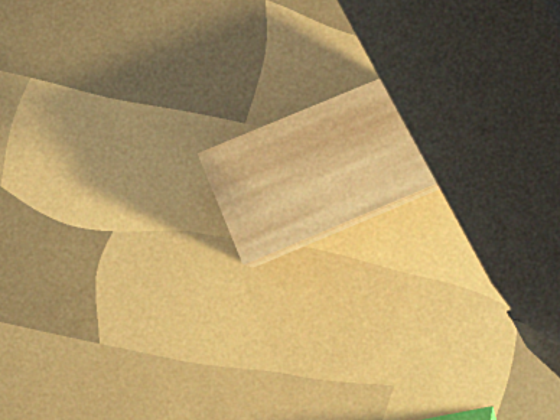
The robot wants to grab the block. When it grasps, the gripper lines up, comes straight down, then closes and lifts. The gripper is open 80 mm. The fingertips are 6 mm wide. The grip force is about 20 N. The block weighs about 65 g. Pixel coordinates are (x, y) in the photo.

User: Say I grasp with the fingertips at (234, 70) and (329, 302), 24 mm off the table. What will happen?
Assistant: It's held firmly, and lifts cleanly.
